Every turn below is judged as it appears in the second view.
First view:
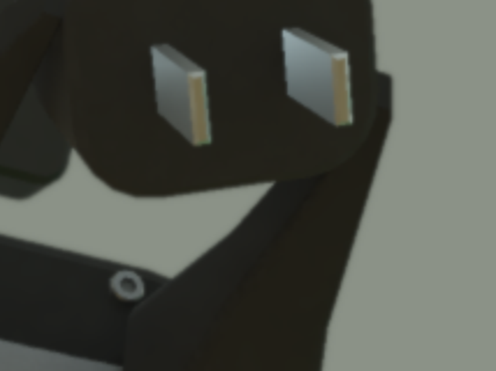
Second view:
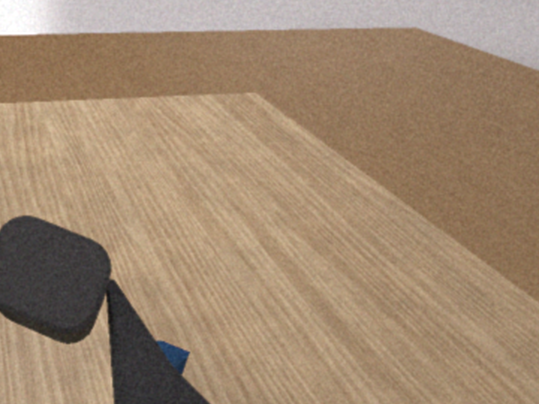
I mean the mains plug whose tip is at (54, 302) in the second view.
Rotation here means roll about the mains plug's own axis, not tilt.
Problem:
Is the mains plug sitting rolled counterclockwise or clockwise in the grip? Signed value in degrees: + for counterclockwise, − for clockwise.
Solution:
-22
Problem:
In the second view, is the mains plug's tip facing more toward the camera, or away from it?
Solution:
Away
